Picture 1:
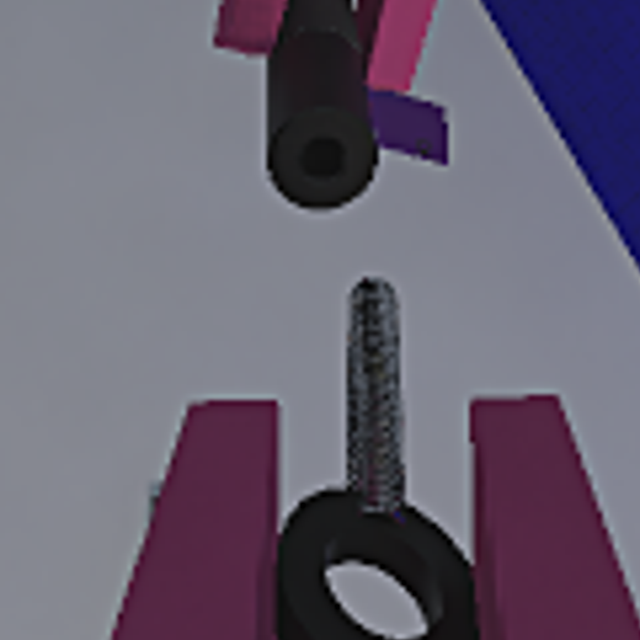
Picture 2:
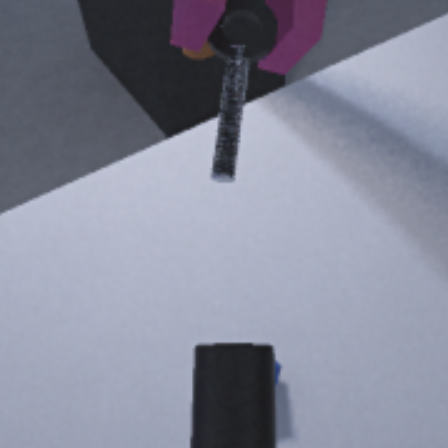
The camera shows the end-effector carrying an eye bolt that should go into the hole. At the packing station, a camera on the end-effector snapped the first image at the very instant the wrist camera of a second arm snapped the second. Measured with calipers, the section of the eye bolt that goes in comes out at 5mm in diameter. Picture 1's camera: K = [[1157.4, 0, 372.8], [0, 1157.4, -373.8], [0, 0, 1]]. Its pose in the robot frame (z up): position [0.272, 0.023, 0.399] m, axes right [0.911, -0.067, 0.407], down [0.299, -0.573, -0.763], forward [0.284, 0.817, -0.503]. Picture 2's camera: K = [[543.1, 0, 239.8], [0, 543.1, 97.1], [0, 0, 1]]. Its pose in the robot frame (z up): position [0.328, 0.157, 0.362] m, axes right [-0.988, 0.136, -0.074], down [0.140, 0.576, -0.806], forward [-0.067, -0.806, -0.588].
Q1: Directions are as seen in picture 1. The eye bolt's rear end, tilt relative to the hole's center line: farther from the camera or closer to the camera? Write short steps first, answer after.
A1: If it were straight, the eye bolt would be seen about 38° from end-on
It's seen about 33° from end-on
Its rear end leans 38 - 33 = 5° closer to the camera, so its tip points farther from the camera
Answer: Closer
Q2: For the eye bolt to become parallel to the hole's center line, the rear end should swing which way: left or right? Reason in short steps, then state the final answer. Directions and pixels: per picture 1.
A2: Tip at [372, 298]
30 mm back along its center line: [375, 546]
If it were straight, that would be at [410, 572]
The difference has a component of 31.5 px left
At about 13.16 px/mm, that's 31.5 / 13.16 = 2.4 mm
Its rear end leans asin(2.4 / 30) = 5° that way, so its tip points right
Answer: Right
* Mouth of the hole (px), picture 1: [322, 160]
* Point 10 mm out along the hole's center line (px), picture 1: [327, 209]
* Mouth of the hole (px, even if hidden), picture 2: [234, 345]
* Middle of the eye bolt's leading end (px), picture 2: [222, 179]
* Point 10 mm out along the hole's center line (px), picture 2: [234, 286]
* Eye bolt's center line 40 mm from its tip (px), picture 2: [244, 9]
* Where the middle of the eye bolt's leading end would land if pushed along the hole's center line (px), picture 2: [220, 344]
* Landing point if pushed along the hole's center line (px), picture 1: [350, 137]
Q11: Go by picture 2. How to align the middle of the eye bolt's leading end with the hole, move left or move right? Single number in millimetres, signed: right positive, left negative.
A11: 2.5
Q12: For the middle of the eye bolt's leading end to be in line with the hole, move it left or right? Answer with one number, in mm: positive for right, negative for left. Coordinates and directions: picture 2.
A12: 2.5
